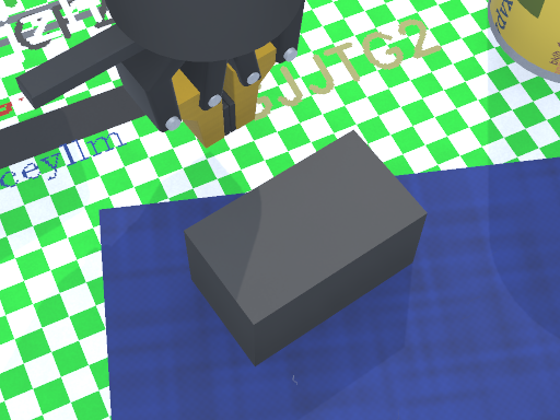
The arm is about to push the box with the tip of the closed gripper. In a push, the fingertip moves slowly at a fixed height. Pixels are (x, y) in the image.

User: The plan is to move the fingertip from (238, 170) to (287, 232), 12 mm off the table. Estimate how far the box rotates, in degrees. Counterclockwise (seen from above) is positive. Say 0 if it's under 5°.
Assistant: 0
